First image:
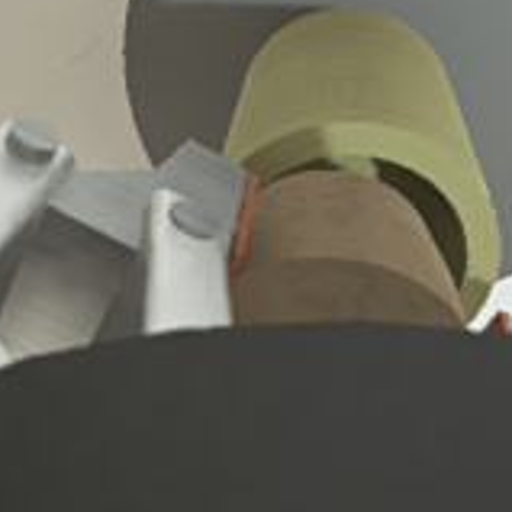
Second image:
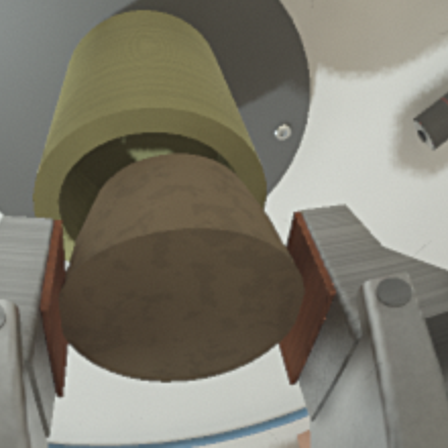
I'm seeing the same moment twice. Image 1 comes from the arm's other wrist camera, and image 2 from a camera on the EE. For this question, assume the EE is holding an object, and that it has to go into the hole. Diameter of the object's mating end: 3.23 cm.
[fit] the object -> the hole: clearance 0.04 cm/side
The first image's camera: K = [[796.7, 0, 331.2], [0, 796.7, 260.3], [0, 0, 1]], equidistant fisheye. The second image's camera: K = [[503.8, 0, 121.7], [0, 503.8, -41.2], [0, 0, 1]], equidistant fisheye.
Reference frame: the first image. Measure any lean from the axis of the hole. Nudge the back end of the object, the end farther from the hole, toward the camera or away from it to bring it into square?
Toward the camera
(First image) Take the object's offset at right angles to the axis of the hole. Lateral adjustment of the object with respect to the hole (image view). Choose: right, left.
Right
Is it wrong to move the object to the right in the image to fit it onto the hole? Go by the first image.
No
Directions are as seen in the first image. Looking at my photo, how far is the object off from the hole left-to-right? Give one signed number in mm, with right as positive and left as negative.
-3 mm
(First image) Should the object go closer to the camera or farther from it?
Farther
